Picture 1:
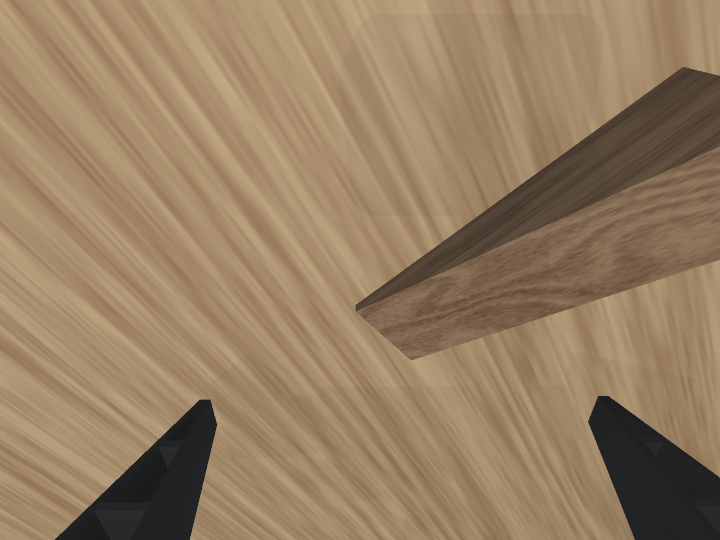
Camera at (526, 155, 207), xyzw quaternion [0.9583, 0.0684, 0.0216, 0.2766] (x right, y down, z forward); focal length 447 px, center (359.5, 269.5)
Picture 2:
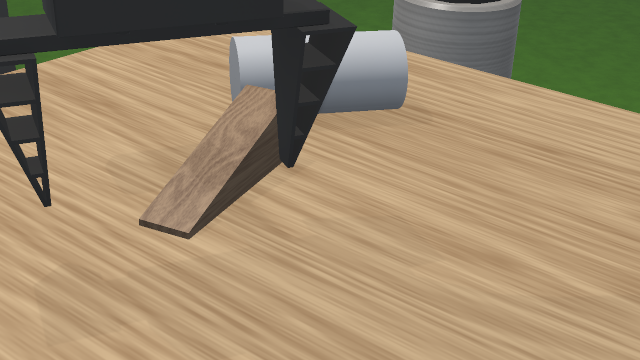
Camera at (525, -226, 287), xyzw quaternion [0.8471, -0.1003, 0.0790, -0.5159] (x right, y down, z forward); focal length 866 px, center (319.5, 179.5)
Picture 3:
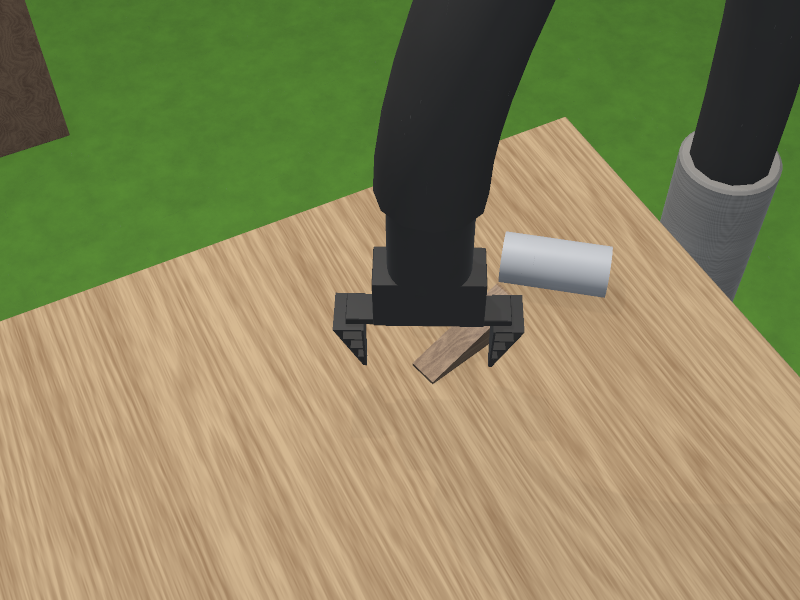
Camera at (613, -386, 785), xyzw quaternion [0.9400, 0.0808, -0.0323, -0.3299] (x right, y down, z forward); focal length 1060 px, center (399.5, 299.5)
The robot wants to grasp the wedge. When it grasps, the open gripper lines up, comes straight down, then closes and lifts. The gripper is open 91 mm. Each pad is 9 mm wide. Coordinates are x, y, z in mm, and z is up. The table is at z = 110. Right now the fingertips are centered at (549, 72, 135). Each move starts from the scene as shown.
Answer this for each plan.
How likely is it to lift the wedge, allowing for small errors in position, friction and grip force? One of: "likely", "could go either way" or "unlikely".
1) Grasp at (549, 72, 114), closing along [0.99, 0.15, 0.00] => unlikely
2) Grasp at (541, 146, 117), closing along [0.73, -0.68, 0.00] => unlikely
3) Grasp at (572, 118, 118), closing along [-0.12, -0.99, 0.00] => unlikely
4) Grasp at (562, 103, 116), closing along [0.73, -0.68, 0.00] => likely
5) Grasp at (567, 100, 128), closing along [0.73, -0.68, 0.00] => unlikely
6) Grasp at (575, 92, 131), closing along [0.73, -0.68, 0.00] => unlikely
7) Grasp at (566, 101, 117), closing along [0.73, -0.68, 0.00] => likely
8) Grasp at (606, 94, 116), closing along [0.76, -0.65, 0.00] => could go either way
